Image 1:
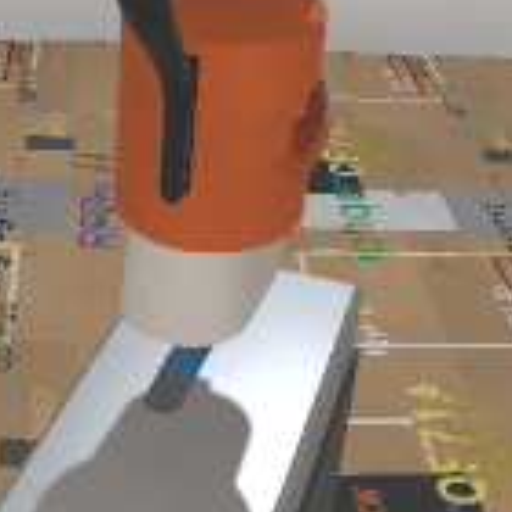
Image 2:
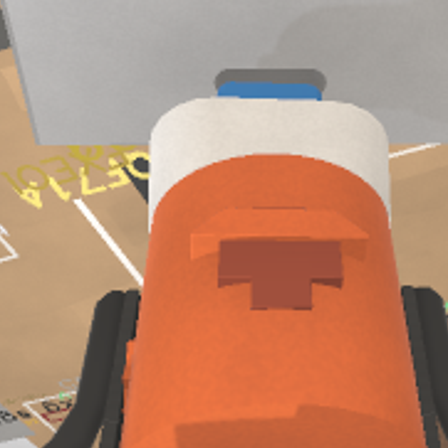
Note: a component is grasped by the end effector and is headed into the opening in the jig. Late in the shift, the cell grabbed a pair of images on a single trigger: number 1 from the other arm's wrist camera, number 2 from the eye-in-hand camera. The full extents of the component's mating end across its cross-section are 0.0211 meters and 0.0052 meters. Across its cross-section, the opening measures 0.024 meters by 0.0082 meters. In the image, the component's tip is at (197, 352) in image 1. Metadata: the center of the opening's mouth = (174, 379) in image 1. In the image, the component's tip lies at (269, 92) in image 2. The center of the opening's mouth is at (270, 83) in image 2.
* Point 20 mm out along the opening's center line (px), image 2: (270, 147)
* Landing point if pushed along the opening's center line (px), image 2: (269, 67)
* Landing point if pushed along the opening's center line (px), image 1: (194, 383)
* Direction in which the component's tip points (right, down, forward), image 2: [-0.06, -0.62, 0.79]
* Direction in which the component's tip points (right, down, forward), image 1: [-0.06, 0.87, 0.48]
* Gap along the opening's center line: 8 mm
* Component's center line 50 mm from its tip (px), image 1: (214, 136)
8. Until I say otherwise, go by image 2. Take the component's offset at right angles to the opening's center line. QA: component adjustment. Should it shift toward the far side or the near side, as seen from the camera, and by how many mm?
Far side, 4 mm
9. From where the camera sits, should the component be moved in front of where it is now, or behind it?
behind
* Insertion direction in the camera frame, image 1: [-0.06, 0.88, 0.47]
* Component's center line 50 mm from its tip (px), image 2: (272, 299)
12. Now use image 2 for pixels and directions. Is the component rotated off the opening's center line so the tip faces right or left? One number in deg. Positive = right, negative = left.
-1
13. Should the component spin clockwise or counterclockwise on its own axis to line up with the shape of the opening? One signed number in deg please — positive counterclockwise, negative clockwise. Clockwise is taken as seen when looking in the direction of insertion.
3
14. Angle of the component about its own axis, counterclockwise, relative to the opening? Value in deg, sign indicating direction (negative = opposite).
-3
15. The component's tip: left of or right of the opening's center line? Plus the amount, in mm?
0 mm
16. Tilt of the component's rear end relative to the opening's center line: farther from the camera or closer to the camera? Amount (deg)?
0°
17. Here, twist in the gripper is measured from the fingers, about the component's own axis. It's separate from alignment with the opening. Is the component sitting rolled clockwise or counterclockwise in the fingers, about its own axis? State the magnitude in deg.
Clockwise, 3°
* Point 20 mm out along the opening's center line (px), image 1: (180, 300)
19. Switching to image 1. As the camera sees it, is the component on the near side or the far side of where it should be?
the near side
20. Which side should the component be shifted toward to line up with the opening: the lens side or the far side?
the far side
